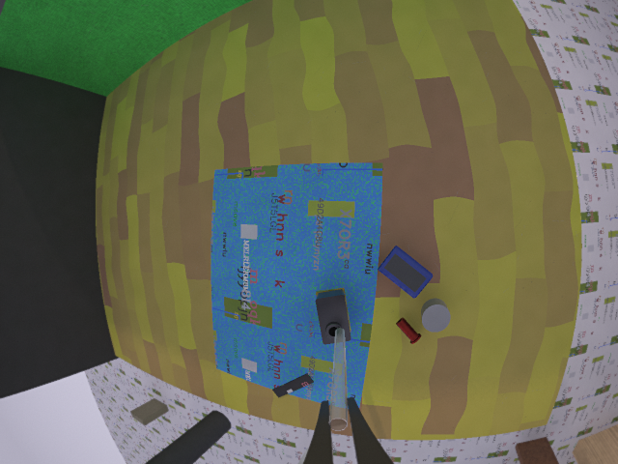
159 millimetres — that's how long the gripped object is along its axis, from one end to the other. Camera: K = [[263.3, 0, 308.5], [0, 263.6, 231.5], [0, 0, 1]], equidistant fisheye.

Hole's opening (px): [333, 331]
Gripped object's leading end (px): [339, 332]
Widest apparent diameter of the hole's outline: 10 px
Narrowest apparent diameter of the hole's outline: 10 px
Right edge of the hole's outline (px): [338, 331]
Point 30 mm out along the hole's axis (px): [333, 341]
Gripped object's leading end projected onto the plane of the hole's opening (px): [339, 330]

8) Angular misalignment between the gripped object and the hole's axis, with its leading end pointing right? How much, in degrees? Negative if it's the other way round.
1

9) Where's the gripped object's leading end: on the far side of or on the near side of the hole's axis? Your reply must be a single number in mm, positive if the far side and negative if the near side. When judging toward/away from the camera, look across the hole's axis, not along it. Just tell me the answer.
-1.0
